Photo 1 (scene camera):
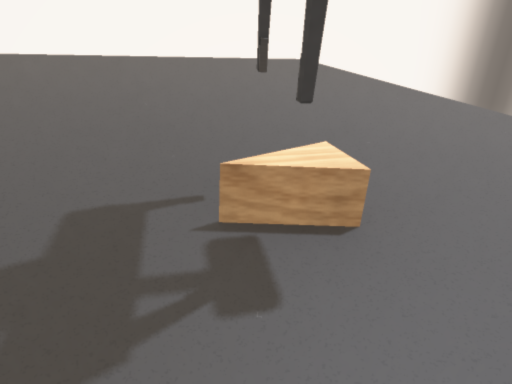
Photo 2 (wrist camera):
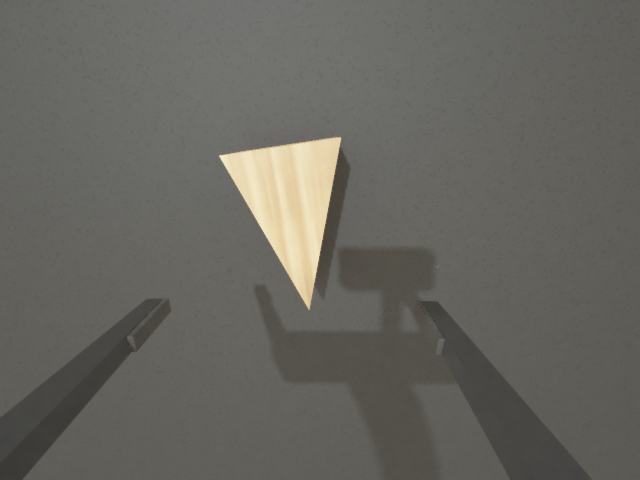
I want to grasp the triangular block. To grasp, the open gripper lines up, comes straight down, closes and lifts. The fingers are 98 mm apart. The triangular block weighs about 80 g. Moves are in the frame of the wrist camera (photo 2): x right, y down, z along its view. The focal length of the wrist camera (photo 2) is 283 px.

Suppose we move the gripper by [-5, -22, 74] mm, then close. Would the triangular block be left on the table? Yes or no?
No
